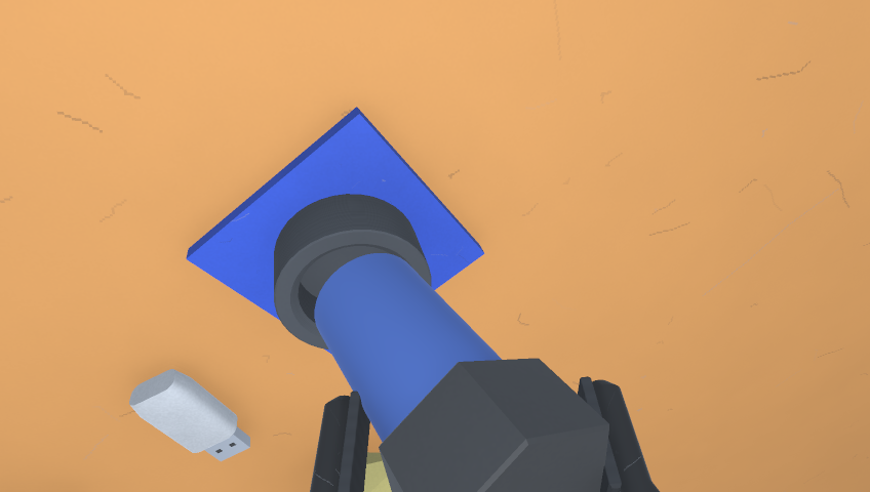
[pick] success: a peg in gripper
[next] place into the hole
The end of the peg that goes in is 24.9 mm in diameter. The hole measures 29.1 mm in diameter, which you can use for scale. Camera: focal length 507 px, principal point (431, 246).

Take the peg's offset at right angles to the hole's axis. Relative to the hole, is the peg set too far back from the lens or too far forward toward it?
Too far forward toward the lens, 11 mm.
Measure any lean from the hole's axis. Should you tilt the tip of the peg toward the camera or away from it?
toward
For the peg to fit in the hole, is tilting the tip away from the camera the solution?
No
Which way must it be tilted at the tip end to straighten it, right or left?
right
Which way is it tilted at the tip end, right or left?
left
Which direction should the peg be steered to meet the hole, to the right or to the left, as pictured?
It should be steered to the left.
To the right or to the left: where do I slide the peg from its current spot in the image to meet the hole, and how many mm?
To the left, 3 mm
